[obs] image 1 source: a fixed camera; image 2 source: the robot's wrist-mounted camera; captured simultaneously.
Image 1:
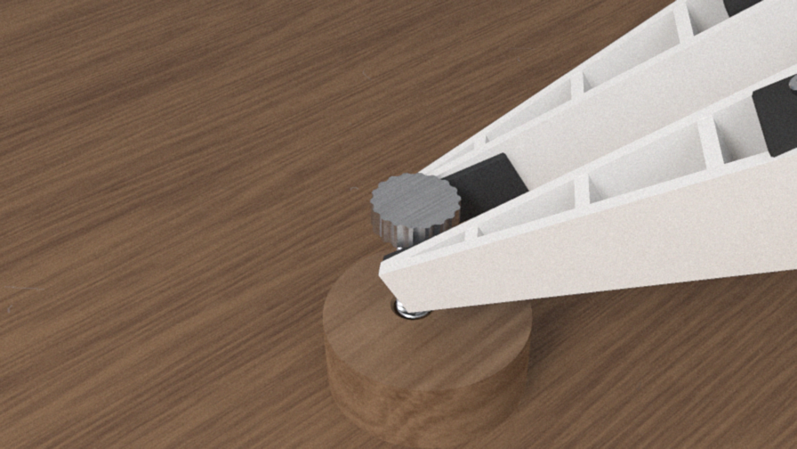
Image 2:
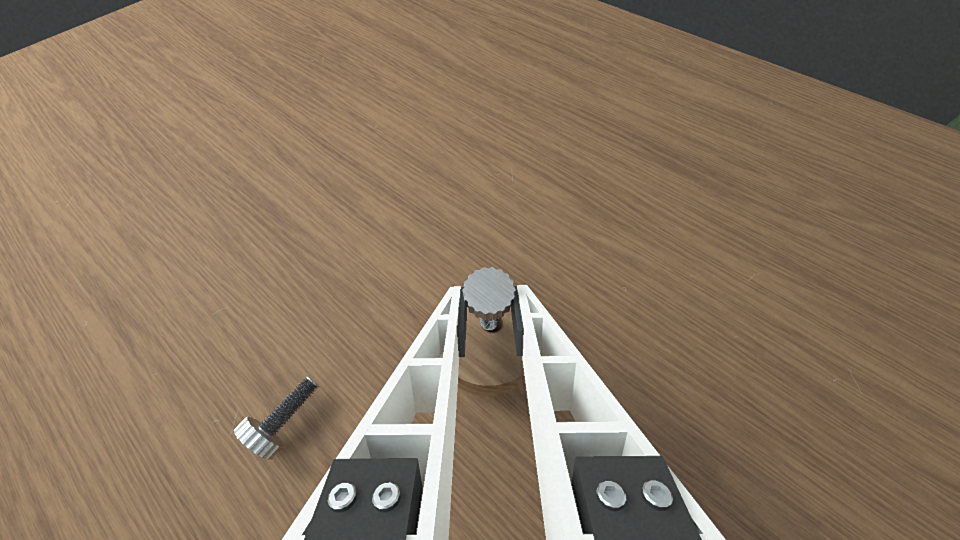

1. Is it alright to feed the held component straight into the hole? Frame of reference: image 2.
Not yet. Shift the held component 1.5 mm to the right. Then guide it straight in.
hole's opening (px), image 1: (413,304)
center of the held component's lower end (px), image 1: (413,307)
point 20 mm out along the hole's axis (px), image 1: (412,237)
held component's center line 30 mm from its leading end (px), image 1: (415,205)
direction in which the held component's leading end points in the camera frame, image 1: [-0.01, 0.77, 0.64]
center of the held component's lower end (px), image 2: (489,322)
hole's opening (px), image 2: (492,322)
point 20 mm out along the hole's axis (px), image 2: (493,301)
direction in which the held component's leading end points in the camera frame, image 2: [0.04, 0.48, 0.88]
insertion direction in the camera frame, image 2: [0.03, 0.50, 0.87]
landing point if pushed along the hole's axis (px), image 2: (489,322)
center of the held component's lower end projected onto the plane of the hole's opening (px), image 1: (413,308)
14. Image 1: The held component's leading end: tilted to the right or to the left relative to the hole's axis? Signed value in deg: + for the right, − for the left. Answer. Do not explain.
-1
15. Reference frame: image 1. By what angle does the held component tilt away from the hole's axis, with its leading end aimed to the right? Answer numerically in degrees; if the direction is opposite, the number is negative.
-1
